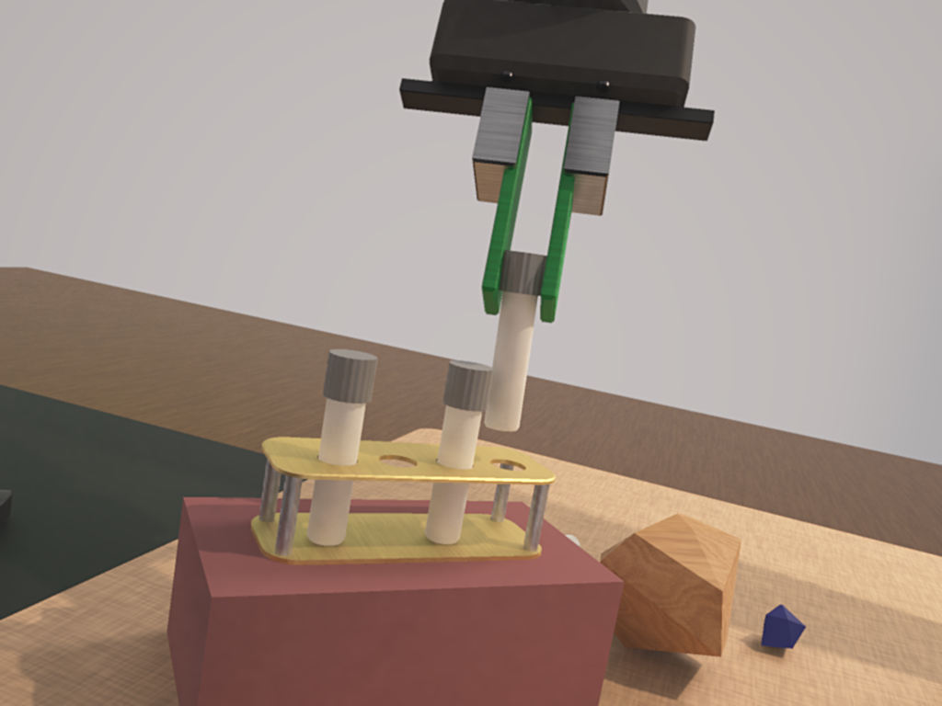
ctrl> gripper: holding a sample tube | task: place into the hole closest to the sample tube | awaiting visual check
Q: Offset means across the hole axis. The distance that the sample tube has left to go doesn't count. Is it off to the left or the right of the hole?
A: left

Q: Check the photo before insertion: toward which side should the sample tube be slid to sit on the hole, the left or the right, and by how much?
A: The right, 4.5 mm

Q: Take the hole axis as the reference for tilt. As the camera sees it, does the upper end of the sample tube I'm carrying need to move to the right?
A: Yes

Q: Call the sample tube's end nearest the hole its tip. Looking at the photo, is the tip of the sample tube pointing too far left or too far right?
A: It's pointing too far right.

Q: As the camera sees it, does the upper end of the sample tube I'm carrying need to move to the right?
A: Yes

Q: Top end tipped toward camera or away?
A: away

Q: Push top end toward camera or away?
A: toward
